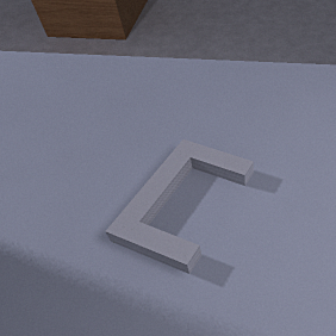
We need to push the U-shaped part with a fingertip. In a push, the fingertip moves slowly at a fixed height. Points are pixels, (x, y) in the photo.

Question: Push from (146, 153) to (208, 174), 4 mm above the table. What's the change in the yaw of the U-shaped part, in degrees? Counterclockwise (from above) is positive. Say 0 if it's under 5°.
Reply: -33
